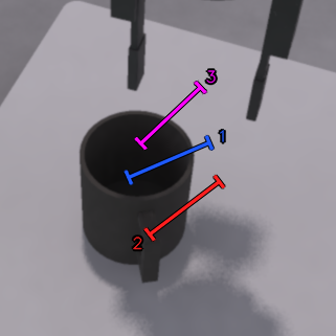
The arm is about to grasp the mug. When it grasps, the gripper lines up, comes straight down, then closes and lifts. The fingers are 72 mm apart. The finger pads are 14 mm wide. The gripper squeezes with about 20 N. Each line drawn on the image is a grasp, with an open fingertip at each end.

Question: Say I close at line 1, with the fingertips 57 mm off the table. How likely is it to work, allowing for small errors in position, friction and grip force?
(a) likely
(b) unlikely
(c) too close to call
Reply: a
